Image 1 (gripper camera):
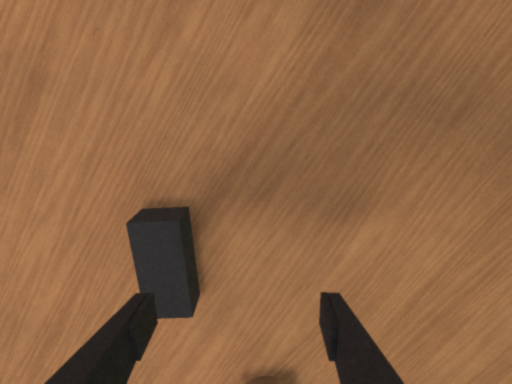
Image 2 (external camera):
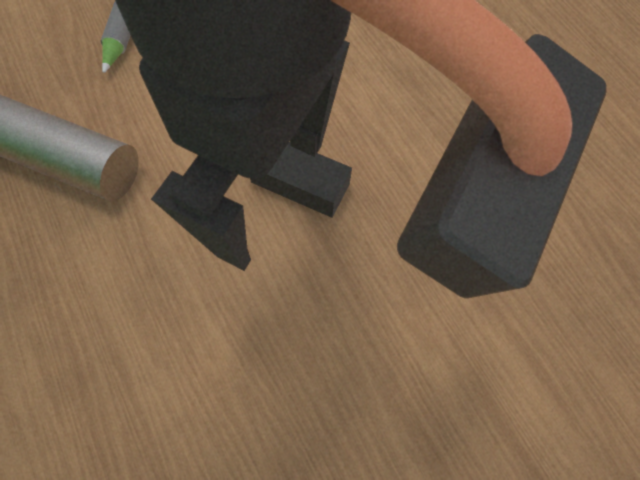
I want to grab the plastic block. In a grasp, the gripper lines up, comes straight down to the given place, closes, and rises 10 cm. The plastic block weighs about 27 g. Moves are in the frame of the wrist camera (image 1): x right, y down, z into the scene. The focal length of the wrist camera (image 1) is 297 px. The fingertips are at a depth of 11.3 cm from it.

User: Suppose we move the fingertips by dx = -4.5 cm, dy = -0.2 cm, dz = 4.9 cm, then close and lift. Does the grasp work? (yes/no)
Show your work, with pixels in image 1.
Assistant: Open fingertips: (104, 268) and (217, 268)
Their height above the table: 1.1 cm
Way in: clear.
The fingers overlap it by 0.9 cm from their tips.
Width at the pads: 2.6 cm
Once gripped, the pads press on it head-on.
Weight: about 27 g
Center of mass: (167, 262), 0.3 cm horizontally from the middle of where it's gripped
The pads can hold that.
Answer: yes
